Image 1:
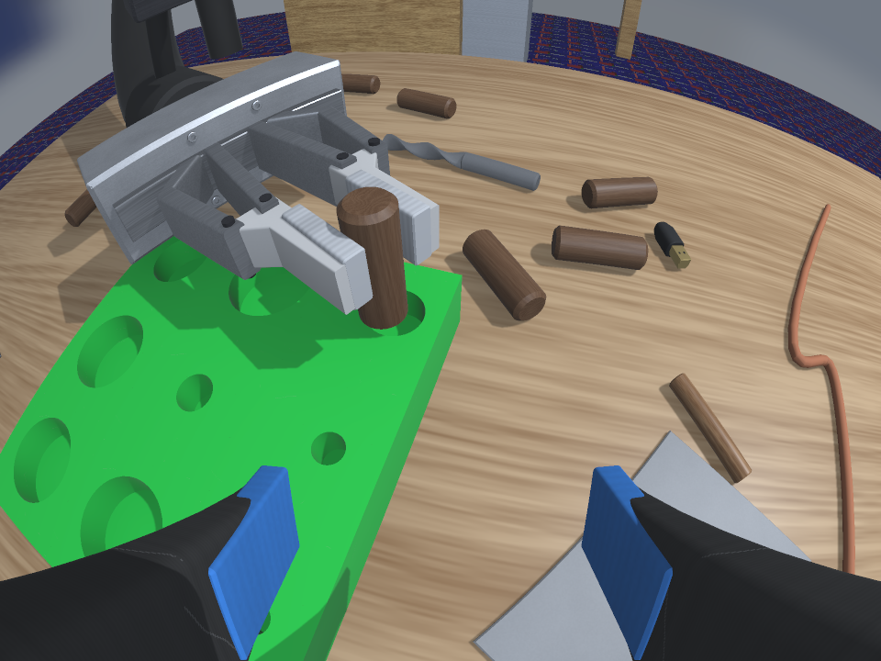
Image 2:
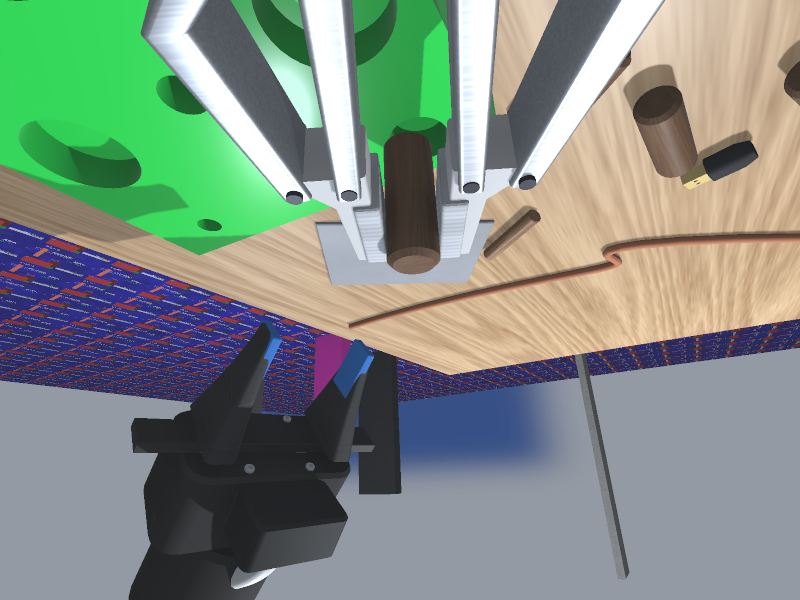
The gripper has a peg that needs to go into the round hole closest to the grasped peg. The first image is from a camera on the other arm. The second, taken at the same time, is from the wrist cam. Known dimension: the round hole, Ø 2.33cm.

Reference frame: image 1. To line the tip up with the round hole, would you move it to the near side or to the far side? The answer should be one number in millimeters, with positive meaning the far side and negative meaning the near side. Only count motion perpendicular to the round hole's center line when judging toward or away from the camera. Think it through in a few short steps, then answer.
Image 1: tip at (383, 313), round hole at (395, 311)
Image 2: tip at (407, 145), round hole at (419, 139)
Let g be the gap along the axis, d the offset away from image 1's camera, and s the offset to the right in image 1
s ≈ -4.3 mm
In image 1 it looks 0.1 mm out along the axis: 0.65 g + 0.76 d + 0.02 s = 0.1
In image 2 it looks 1.6 mm out along the axis: 0.75 g - 0.53 d + 0.41 s = 1.6
Solving: g = 2.9 mm, d = -2.2 mm
=> 2.2
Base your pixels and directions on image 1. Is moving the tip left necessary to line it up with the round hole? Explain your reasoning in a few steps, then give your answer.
Tip at (383, 313), round hole at (395, 311)
Gap along the axis ≈ 3.0 mm
Pushed straight in, it lands at (384, 318)
Its miss has a component of 11.3 px left
Scale that way ≈ 2.62 px/mm
Offset = 11.3 / 2.62 = 4.3 mm
=> no
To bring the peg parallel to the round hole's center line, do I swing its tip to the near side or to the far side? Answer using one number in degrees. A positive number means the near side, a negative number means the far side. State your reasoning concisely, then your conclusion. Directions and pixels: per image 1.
Tip at (383, 313)
50 mm back along its center line: (366, 204)
If it were straight, that would be at (366, 204)
The difference has a component of 0.0 px to the far side
At about 1.95 px/mm, that's 0.0 / 1.95 = 0.0 mm
Its tail end leans asin(0.0 / 50) = 0° that way
=> 0
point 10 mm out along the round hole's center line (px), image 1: (392, 294)
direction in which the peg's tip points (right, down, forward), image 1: [0.00, 0.61, 0.80]
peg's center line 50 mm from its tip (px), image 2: (413, 261)
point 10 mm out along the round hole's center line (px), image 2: (420, 160)
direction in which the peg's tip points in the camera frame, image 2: [-0.04, -0.93, 0.37]
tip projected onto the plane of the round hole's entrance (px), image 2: (406, 139)
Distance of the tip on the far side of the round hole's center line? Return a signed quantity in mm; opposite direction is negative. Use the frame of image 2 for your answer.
-0.8
